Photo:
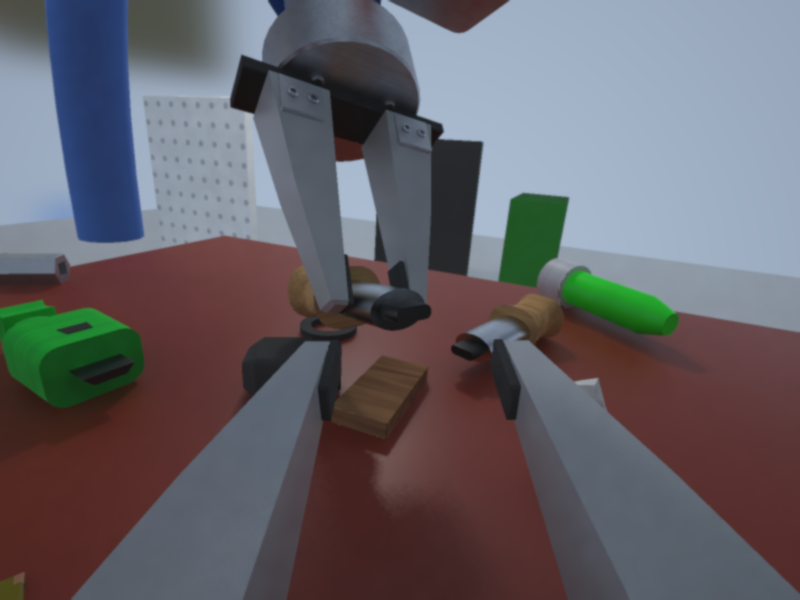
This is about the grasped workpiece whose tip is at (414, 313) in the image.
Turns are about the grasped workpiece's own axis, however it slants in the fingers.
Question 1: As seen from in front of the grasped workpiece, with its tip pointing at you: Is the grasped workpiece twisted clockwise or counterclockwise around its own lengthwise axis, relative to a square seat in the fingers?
Counterclockwise
